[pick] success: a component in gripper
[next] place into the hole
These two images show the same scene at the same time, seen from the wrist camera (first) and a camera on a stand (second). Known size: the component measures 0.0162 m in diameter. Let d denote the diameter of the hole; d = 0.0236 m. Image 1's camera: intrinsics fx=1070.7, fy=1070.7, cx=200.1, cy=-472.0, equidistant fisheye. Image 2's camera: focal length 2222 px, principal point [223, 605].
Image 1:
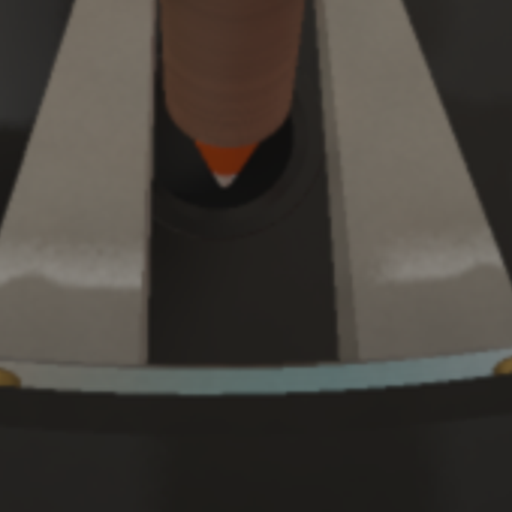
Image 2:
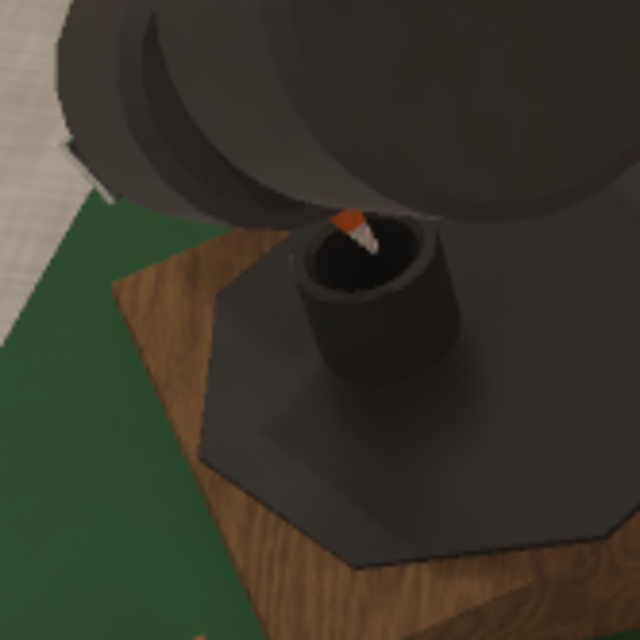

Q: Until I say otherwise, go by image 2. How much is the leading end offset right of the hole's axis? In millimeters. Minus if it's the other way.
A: 2.5

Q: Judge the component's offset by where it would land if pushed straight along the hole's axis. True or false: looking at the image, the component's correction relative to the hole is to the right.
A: False

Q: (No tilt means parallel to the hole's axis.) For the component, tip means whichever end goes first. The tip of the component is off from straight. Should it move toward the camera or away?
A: away

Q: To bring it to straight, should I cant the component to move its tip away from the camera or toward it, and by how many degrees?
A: Tip away from the camera, 24°

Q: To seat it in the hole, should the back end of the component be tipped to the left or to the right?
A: right

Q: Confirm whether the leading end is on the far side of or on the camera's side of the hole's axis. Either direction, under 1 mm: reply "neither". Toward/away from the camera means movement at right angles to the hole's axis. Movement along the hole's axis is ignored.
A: Camera's side

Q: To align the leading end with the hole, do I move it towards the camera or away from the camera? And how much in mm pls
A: 6.1 mm away

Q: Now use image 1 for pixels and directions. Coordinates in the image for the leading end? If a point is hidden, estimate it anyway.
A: [224, 181]

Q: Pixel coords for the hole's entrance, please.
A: [222, 138]

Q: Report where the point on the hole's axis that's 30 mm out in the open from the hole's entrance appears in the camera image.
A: [275, 152]

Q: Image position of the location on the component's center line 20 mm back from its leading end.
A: [227, 123]

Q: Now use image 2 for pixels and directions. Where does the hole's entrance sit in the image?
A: [363, 248]

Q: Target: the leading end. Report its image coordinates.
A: [376, 250]

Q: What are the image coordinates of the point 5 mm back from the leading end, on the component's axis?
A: [361, 233]

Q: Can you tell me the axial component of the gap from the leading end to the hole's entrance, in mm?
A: 3.6

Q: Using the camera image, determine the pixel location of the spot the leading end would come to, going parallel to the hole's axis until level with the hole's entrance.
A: [380, 262]

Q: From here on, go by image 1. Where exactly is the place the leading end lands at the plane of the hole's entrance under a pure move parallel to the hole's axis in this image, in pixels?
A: [219, 179]

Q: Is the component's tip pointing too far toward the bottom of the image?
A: Yes

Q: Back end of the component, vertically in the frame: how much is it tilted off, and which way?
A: 31°, up
